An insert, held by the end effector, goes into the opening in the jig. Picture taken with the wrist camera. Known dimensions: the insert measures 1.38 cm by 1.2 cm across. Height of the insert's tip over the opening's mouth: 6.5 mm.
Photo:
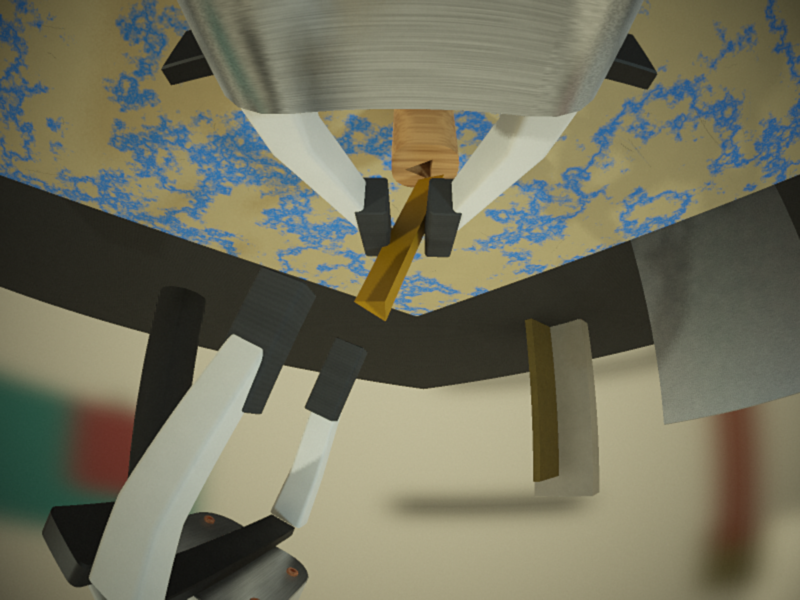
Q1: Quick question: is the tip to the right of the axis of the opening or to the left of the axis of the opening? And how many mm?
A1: Right, 5.3 mm
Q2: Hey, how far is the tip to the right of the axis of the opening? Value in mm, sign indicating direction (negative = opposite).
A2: 5.3
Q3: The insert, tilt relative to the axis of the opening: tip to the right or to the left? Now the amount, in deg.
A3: Right, 18°
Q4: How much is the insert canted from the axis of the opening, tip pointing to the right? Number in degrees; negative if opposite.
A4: 18
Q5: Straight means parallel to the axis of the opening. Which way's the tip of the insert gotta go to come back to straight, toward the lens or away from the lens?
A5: Toward
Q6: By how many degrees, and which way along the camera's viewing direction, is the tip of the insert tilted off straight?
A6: 12° away from the camera
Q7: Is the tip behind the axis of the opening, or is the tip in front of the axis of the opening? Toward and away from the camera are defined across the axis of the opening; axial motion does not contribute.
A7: Behind
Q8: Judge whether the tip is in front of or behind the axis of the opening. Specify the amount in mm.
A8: Behind, 2.7 mm
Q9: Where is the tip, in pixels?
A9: [434, 183]
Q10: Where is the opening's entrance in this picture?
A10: [422, 169]
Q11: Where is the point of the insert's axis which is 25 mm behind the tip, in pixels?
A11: [417, 218]
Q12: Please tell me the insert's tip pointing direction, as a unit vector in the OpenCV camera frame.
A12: [0.34, -0.79, 0.50]
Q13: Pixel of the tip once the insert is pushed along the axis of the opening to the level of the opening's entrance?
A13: [433, 173]
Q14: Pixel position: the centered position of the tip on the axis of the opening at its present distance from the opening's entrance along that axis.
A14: [422, 180]
